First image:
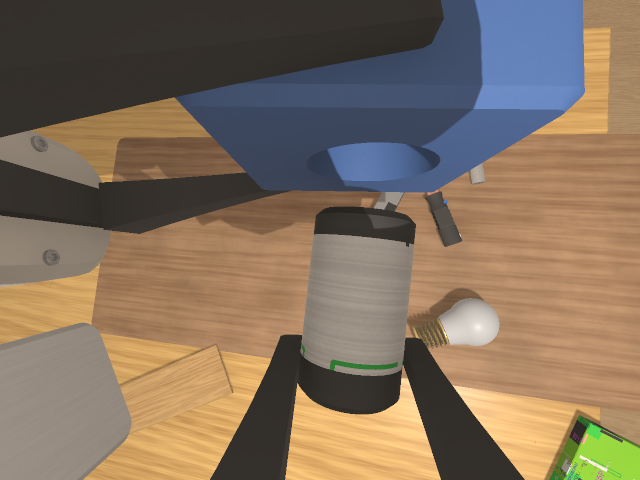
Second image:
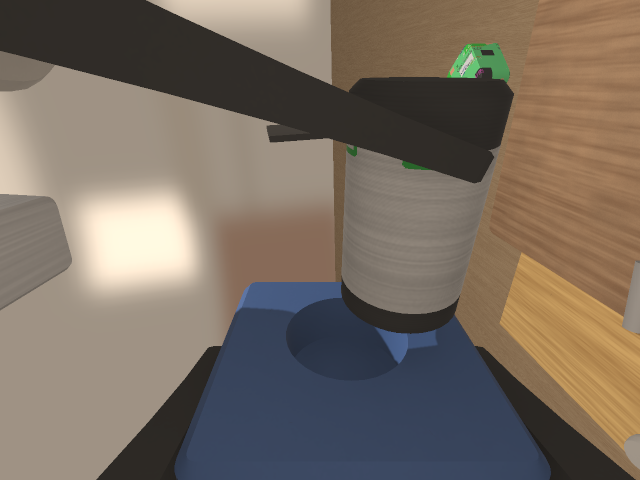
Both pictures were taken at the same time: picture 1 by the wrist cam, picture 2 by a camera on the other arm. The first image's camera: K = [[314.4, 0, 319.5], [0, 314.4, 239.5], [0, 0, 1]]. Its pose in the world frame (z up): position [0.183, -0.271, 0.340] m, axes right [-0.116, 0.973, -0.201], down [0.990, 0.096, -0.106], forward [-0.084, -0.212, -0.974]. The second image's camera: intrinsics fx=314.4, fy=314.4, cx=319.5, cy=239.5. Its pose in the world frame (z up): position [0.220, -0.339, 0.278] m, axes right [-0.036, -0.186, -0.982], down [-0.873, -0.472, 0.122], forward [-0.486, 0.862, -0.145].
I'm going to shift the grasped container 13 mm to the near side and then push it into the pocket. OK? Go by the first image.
Not yet. Swing the grasped container's back end 5.1 degrees right, pivoting on its leading end. Then make that move, and guide it straight in.

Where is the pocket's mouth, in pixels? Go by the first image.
(370, 165)

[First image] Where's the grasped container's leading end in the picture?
(365, 214)

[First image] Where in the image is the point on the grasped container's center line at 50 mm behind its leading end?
(347, 388)

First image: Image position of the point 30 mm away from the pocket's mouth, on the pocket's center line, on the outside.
(369, 284)

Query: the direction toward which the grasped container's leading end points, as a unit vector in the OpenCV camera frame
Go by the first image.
[0.11, -0.99, 0.05]

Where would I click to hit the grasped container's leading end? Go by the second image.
(395, 298)

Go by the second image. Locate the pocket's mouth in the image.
(346, 331)

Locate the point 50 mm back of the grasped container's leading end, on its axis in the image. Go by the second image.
(427, 85)

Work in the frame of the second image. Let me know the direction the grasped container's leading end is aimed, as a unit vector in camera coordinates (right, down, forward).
[0.00, 0.88, 0.48]

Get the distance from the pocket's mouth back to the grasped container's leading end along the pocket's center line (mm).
11 mm

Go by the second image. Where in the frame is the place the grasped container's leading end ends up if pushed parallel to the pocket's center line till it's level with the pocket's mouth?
(392, 331)

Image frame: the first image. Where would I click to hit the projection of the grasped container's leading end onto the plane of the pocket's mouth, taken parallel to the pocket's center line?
(365, 178)

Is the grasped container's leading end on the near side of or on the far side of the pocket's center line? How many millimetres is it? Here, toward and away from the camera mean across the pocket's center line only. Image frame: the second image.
far side, 3 mm

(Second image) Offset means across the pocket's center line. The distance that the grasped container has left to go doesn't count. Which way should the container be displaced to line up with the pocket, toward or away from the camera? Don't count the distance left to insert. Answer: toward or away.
toward
